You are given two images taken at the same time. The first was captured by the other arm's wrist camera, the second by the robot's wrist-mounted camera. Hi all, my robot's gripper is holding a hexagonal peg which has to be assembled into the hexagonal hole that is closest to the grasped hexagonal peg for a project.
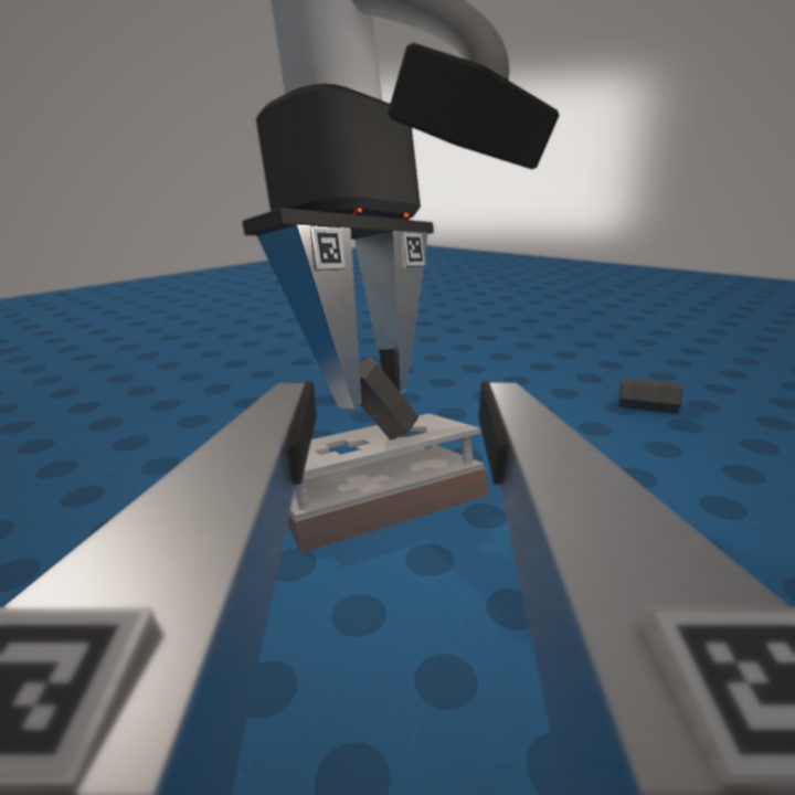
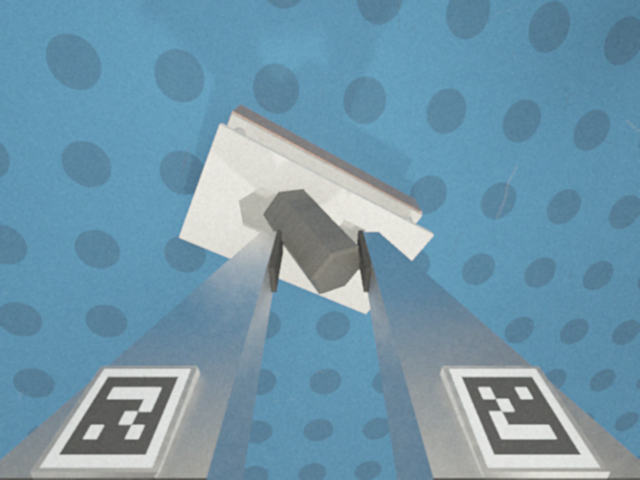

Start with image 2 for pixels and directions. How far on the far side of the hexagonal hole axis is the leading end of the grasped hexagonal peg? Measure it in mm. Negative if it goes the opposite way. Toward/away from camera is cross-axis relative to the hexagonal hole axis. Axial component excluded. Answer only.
-7.4
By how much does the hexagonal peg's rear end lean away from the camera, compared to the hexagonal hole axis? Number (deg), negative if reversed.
1.8
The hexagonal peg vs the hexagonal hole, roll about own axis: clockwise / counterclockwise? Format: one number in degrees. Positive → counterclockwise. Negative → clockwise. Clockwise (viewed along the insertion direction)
18.4
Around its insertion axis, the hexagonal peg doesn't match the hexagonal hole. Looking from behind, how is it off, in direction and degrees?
Counter-clockwise by 18.4°
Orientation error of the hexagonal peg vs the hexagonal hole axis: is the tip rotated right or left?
Left
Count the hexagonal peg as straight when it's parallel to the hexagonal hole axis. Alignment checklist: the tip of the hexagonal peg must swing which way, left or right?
right
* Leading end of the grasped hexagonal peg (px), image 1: (402, 425)
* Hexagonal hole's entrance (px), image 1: (407, 431)
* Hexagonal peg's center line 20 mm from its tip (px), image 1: (379, 397)
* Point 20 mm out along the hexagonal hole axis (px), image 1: (403, 394)
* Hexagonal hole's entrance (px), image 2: (264, 212)
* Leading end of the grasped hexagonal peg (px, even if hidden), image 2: (286, 209)
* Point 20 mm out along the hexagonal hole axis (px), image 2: (256, 238)
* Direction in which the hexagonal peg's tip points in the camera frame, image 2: [-0.52, -0.60, 0.60]
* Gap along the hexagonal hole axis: 5.9 mm
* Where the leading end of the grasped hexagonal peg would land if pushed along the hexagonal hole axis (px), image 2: (287, 202)
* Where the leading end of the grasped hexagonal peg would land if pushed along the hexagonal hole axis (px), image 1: (403, 437)
